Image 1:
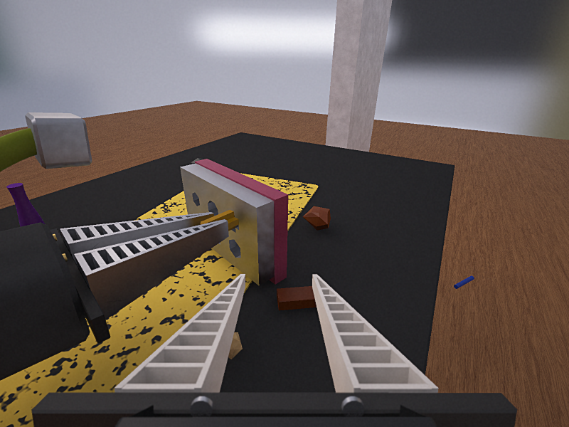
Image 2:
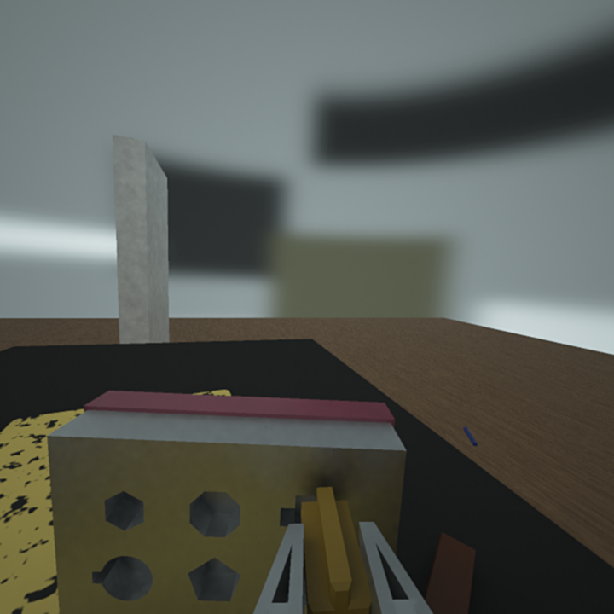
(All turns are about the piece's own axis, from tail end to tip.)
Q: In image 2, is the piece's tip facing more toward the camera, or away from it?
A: away

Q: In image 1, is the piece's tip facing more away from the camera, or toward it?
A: away

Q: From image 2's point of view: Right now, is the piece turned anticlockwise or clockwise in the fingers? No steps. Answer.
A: clockwise

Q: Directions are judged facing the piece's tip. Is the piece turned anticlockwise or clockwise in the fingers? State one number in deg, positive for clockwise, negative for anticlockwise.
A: -2
